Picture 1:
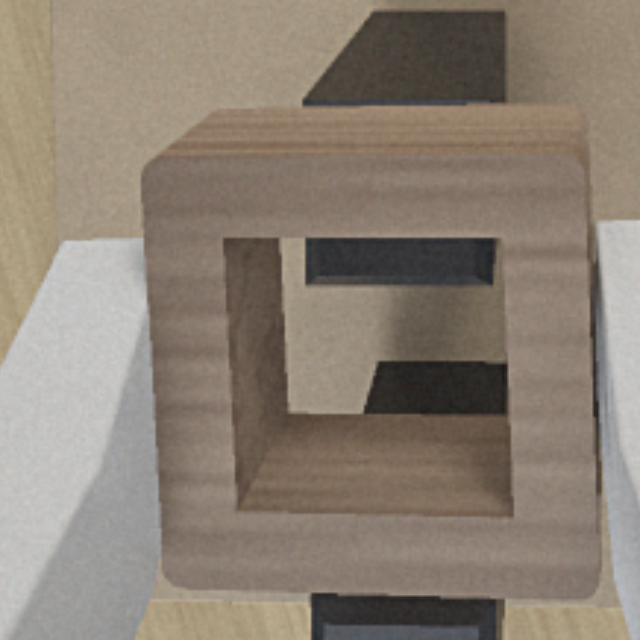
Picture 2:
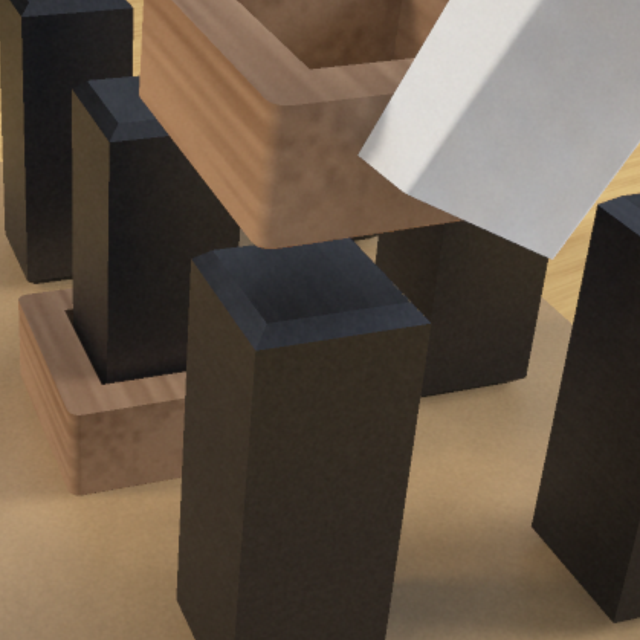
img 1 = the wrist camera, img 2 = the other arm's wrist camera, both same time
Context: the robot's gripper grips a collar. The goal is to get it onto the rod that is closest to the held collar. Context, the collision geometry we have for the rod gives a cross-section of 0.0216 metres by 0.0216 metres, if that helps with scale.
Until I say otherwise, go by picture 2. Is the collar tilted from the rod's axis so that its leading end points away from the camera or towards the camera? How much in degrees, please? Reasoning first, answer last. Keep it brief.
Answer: If it were straight, the collar would be seen about 66° from end-on
It's seen about 63° from end-on
Its tail end leans 66 - 63 = 3° towards the camera, so its leading end points away from the camera
Answer: 3 degrees away
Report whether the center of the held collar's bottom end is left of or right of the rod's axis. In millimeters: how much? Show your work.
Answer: Leading end at [344, 144], rod at [307, 275]
Gap along the axis ≈ 15.3 mm
Pushed straight on, it lands at [332, 260]
Its miss has a component of 23.4 px right
Scale that way ≈ 8.45 px/mm
Offset = 23.4 / 8.45 = 2.8 mm
Answer: 2.8 mm right
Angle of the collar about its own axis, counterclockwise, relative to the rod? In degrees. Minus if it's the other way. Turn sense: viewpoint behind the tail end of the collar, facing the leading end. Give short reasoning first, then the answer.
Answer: Across its leading end, its midline runs from [190, 164] to [488, 126]
Matched to the rod, that would run from [188, 162] to [491, 128]
So it's rolled about 2° counterclockwise
Answer: 2
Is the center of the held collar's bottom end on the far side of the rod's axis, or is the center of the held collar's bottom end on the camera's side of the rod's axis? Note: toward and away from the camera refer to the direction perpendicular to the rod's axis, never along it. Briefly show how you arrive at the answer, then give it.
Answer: Picture 2: leading end at [344, 144], rod at [307, 275]
Picture 1: leading end at [401, 295], rod at [395, 199]
Let g be the gap along the axis, d the offset away from picture 2's camera, and s the offset to the right in picture 2
s ≈ 2.8 mm
In picture 2 it looks 15.4 mm out along the axis: 0.87 g + 0.49 d = 15.4
In picture 1 it looks 3.8 mm across the axis (right is positive): 0.99 d - 0.11 s = 3.8
Solving: g = 15.4 mm, d = 4.1 mm
Answer: Far side
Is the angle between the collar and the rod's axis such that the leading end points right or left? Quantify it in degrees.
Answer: 2 degrees left
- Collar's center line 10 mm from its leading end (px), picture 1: [381, 343]
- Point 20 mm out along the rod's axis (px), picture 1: [369, 271]
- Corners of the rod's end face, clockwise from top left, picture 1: [316, 121], [473, 121], [474, 276], [319, 275]
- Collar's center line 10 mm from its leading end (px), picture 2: [355, 65]
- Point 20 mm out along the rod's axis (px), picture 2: [322, 119]
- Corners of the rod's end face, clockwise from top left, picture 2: [212, 250], [344, 232], [409, 302], [266, 323]
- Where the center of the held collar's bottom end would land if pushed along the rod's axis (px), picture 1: [417, 237]
